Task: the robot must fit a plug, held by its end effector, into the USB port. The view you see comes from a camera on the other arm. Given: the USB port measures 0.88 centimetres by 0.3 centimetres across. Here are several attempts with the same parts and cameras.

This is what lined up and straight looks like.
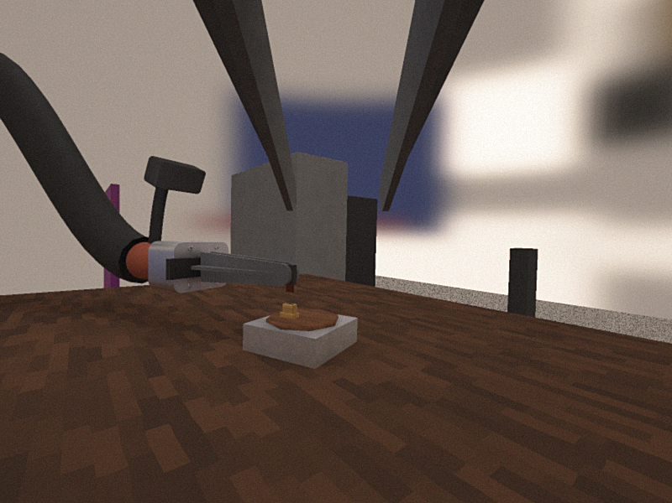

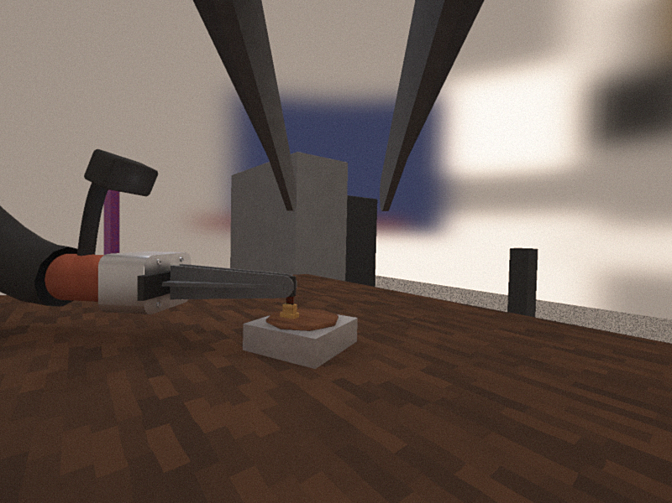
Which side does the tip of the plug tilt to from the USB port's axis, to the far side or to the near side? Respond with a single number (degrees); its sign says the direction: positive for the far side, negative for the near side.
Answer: 0
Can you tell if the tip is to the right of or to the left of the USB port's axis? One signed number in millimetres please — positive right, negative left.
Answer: 0.0
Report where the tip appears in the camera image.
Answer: (289, 303)
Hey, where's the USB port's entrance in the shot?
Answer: (289, 303)

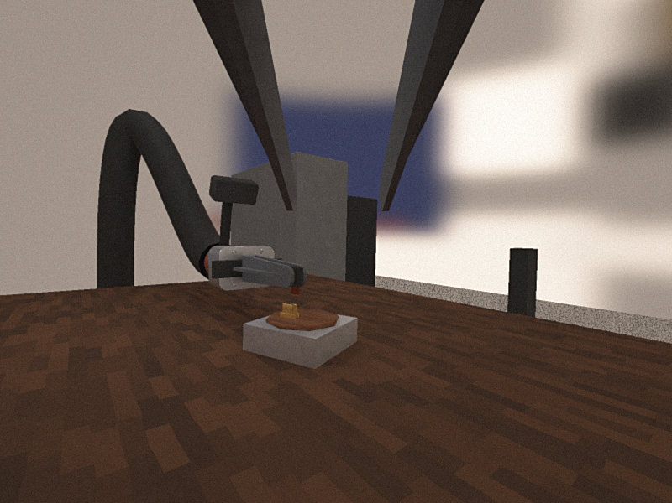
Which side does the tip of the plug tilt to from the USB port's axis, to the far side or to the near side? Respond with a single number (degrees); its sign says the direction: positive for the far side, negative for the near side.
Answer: -6
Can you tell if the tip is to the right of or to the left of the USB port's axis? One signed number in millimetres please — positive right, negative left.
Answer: 4.5
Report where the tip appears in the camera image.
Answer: (294, 294)
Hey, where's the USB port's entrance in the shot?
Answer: (289, 303)

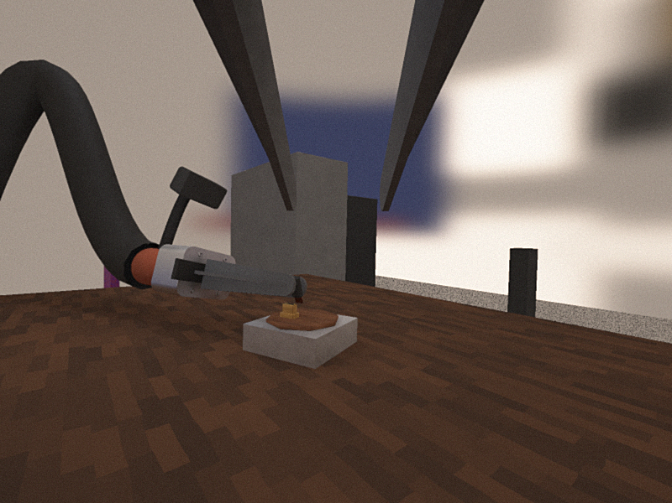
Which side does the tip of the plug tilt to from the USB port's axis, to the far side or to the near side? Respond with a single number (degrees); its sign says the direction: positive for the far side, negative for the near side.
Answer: 15
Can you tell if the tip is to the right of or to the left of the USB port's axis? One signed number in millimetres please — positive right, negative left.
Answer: 8.7
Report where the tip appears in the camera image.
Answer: (299, 302)
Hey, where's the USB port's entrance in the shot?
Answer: (289, 303)

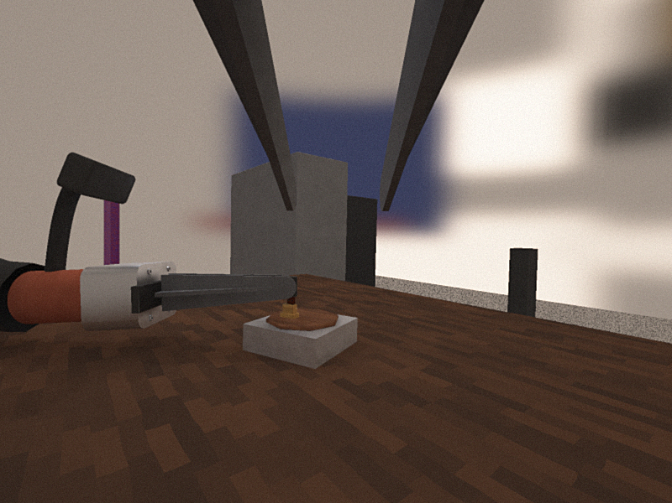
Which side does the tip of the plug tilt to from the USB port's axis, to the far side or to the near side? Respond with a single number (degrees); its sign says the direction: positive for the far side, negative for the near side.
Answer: 0
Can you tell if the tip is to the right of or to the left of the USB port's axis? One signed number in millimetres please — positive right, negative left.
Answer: 1.4
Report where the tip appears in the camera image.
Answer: (291, 303)
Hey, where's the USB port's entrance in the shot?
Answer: (289, 303)
